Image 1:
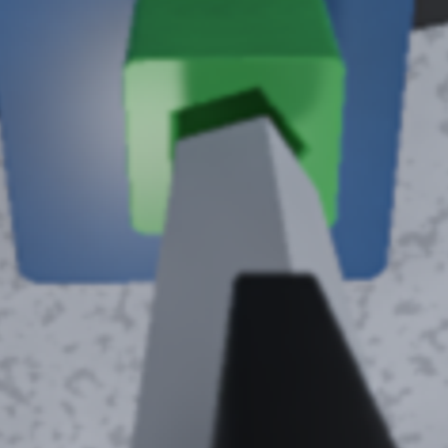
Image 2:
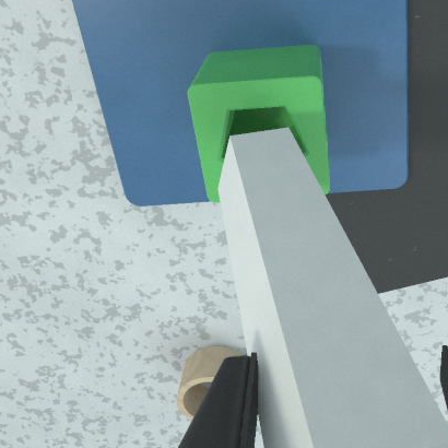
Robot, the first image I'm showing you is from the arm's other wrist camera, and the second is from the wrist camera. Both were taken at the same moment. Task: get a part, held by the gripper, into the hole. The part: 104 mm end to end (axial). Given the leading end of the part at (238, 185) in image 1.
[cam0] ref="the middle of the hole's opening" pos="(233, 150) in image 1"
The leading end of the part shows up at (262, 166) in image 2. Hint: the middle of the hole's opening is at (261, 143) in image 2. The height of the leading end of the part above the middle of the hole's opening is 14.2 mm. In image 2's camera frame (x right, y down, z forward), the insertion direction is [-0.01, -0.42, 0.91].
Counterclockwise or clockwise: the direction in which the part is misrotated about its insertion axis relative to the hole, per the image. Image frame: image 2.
clockwise
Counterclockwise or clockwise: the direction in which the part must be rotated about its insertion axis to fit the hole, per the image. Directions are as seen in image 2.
counterclockwise
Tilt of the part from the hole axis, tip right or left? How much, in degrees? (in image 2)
13.5° left
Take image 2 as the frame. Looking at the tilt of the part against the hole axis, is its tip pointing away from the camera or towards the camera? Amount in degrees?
5.0° away
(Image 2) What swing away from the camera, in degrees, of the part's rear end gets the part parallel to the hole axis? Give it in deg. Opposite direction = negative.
+5.0
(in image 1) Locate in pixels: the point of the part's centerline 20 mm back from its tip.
(240, 228)
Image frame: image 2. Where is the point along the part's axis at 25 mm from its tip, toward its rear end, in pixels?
(277, 208)
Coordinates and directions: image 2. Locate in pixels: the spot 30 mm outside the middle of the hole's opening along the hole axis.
(252, 193)
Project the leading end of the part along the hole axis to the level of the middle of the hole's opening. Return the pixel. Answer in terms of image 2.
(266, 144)
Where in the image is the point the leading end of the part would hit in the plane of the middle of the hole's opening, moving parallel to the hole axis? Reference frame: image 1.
(235, 144)
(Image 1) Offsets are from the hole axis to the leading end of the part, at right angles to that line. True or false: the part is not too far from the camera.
True
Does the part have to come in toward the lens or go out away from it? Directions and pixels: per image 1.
out
